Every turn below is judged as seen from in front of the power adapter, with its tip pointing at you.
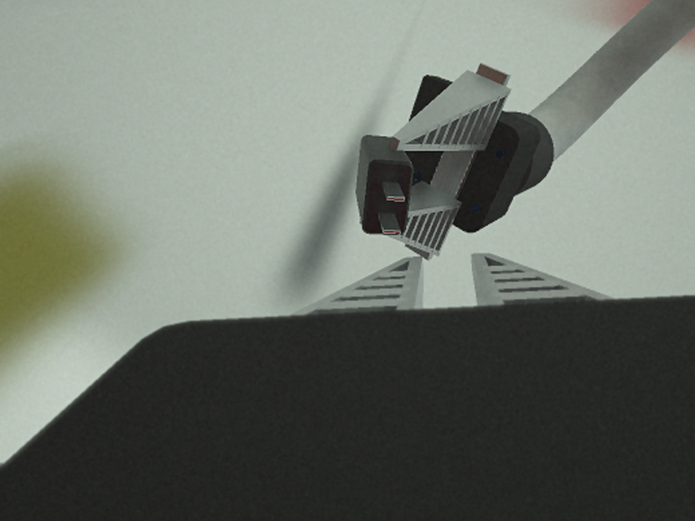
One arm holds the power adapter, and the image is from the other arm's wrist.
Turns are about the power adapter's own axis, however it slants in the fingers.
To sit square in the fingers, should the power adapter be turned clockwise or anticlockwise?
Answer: Clockwise
